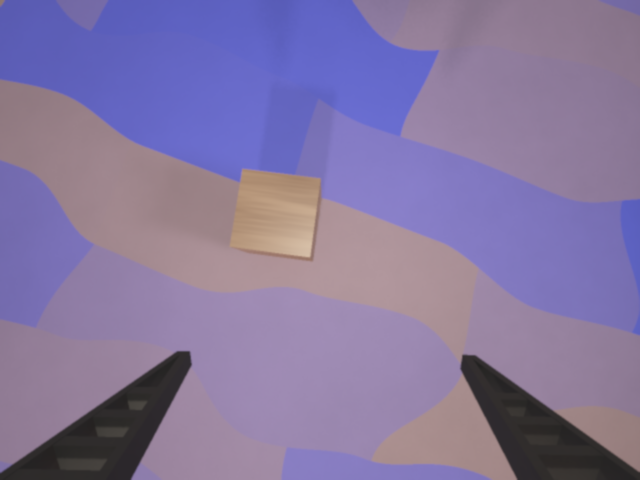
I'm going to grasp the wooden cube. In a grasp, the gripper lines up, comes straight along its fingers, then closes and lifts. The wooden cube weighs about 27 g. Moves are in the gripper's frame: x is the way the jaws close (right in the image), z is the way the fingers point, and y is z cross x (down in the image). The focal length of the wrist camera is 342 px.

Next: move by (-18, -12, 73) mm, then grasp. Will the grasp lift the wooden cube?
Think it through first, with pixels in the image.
Open fingertips: (208, 238) and (371, 240)
Their height above the table: 21 mm
Way in: clear.
The fingers overlap it by 17 mm from their tips.
Width at the pads: 34 mm
Once gripped, the pads press on it head-on.
Weight: about 27 g
Center of mass: (280, 219)
The pads can hold that.
Answer: Yes.

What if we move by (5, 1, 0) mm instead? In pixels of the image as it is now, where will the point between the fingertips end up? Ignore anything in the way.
(342, 364)

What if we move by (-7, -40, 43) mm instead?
(306, 194)

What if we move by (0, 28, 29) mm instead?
(325, 370)

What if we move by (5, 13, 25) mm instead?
(339, 345)
